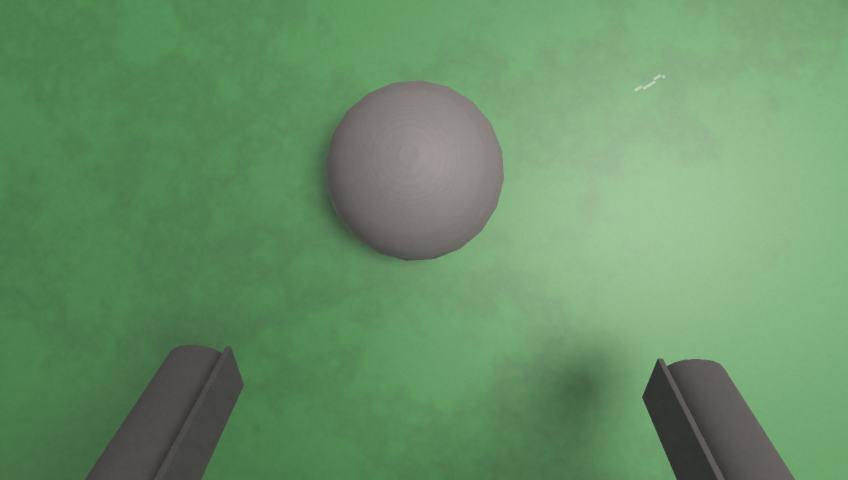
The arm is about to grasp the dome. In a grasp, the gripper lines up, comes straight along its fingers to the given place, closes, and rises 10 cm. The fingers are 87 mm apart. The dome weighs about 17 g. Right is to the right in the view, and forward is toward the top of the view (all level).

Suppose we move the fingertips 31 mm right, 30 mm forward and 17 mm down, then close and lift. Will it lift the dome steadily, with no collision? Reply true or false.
false
